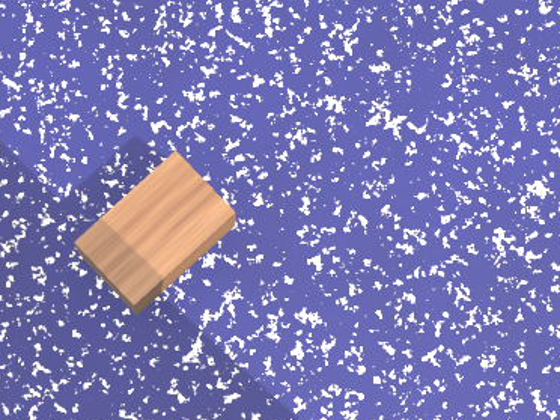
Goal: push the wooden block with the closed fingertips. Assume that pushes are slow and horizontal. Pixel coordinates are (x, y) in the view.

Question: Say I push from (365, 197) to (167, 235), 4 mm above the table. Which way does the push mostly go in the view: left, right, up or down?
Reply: left

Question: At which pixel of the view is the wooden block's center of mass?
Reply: (156, 233)

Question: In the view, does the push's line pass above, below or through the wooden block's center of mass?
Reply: Through it

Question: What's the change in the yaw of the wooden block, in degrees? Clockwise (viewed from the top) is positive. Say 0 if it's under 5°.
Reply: 0
